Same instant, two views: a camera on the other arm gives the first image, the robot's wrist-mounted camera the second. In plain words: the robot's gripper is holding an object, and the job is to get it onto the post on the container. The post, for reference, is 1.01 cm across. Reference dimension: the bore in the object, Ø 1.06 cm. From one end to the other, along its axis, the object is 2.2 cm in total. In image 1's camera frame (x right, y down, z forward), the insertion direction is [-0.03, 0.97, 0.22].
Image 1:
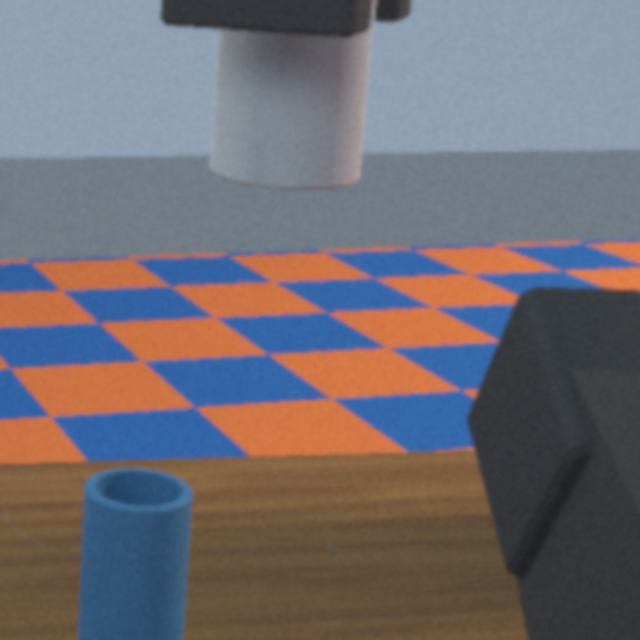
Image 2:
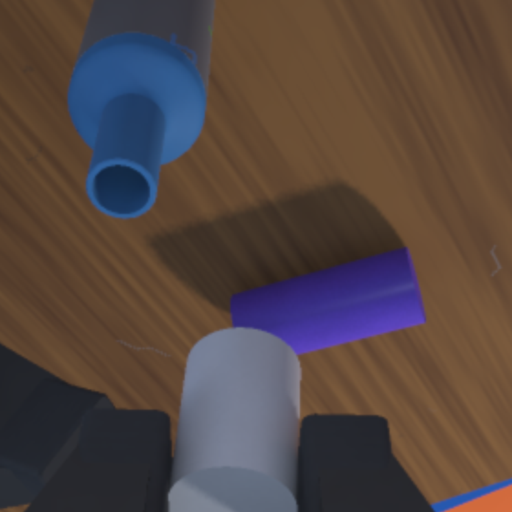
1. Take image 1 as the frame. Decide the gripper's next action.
Tilt the object's rear end 3° away from the camera, pivoting on its leading end. Move the object 11.8 mm left and 15.6 mm toward the camera. Then slide it straight on.
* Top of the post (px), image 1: (138, 488)
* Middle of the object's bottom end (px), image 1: (284, 173)
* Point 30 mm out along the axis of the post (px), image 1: (156, 171)
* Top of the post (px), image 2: (121, 190)
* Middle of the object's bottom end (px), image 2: (243, 368)
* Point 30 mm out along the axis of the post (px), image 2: (94, 332)
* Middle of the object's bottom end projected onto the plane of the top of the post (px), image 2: (246, 236)
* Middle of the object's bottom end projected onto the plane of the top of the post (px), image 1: (263, 440)
